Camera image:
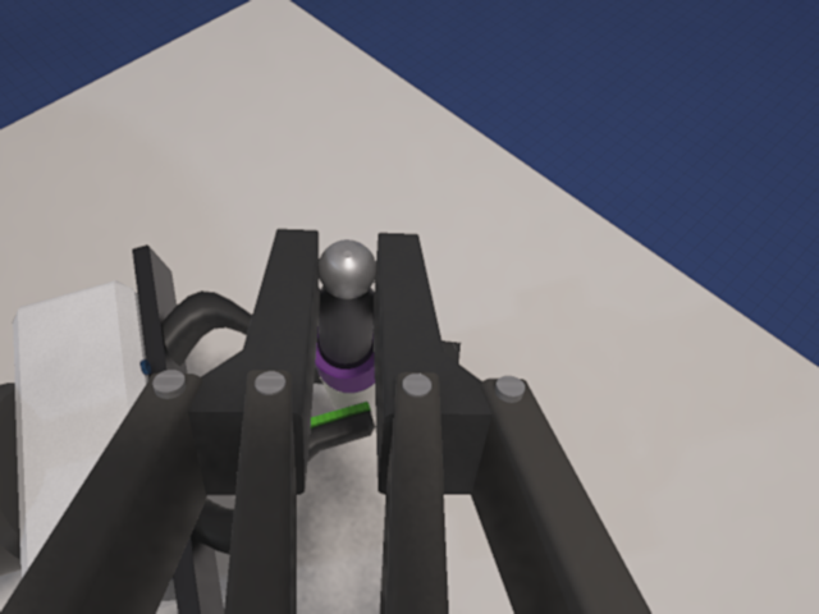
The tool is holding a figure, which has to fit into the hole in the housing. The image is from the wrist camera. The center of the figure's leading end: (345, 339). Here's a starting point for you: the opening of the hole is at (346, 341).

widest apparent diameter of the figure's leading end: 48 px
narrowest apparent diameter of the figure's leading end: 44 px
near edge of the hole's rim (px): (353, 368)
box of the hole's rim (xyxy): [317, 314, 375, 369]
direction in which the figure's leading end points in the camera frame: [-0.10, 0.42, 0.90]
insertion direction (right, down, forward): [0.00, 0.40, 0.91]
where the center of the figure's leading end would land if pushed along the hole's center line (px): (346, 340)
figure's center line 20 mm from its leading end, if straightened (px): (338, 310)
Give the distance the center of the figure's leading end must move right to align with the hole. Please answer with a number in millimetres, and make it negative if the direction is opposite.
0.1
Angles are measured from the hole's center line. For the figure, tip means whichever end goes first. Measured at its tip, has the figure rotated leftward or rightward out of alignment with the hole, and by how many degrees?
Leftward, 5.9°
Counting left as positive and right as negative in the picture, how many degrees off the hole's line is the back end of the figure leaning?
-5.9°
